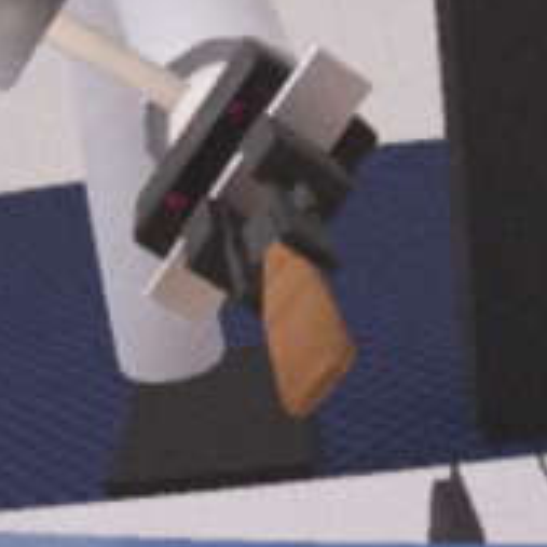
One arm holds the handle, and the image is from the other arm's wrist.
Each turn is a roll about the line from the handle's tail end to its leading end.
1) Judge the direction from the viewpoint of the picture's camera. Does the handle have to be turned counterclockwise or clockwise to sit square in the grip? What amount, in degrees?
Counterclockwise, 5°
